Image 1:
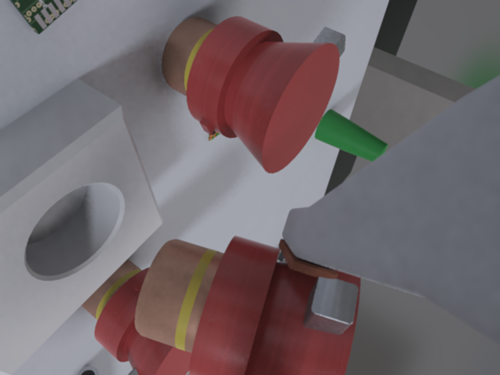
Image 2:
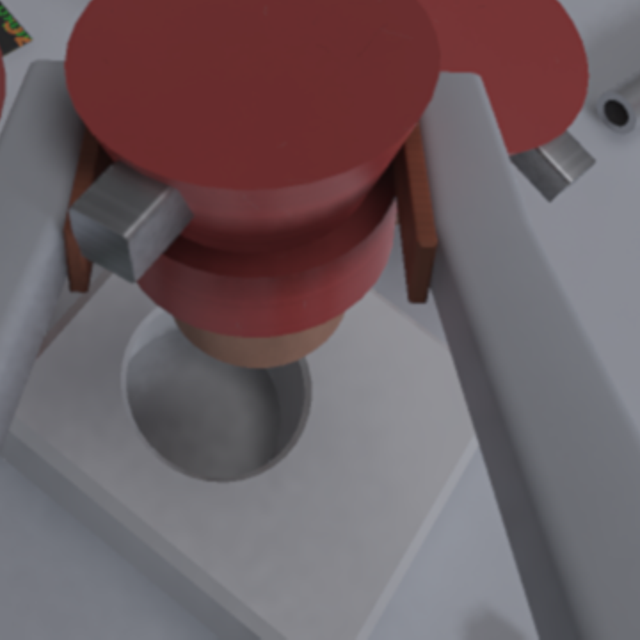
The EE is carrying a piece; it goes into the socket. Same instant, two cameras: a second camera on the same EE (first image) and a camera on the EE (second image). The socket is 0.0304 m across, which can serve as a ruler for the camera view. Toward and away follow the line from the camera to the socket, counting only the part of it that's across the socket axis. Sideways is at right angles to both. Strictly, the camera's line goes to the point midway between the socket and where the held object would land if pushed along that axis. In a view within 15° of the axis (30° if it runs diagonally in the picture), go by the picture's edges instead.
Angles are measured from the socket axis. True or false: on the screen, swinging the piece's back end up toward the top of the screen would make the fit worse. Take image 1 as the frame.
True

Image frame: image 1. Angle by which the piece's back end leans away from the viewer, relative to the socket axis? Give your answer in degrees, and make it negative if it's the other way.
6

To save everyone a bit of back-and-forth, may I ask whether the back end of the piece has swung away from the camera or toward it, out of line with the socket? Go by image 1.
Away

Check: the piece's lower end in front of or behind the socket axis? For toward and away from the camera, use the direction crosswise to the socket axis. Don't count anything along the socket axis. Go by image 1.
Behind

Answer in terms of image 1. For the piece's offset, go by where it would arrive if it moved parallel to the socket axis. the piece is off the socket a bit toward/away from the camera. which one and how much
away, 4.7 mm

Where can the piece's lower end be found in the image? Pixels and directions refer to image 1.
(157,284)

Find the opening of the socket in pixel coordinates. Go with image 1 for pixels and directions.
(79,232)

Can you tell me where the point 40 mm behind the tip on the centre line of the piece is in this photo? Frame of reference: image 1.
(299,330)

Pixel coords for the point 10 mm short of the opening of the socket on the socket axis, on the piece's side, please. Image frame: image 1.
(103,251)

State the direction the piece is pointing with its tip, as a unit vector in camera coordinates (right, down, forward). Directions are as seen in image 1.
[-0.96, -0.27, 0.13]

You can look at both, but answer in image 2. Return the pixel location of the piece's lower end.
(258,294)

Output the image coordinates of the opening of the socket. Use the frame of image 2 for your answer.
(218,382)

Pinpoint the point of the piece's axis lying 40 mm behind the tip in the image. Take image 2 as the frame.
(253,102)

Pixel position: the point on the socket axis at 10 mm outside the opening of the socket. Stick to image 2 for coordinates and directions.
(231,362)

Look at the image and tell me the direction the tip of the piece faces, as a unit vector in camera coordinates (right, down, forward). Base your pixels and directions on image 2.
[0.02, 0.71, 0.71]

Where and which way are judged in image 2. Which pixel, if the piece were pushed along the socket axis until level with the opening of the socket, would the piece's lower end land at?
(220,352)

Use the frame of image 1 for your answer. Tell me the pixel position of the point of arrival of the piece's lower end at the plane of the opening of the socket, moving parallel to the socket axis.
(92,232)
